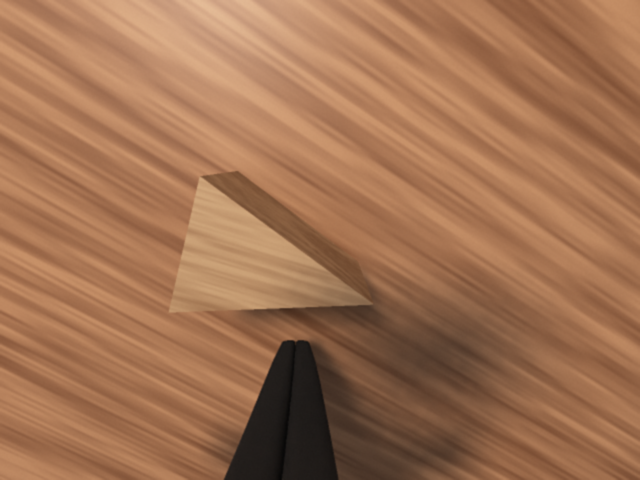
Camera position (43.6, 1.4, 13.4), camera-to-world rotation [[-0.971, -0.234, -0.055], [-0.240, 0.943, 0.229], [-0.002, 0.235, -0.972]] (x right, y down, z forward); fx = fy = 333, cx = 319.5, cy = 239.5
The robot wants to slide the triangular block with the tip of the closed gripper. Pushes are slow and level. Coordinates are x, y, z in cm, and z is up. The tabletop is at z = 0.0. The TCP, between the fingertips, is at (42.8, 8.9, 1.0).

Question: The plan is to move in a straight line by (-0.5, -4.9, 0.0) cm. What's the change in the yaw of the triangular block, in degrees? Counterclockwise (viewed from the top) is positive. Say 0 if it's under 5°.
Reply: 28
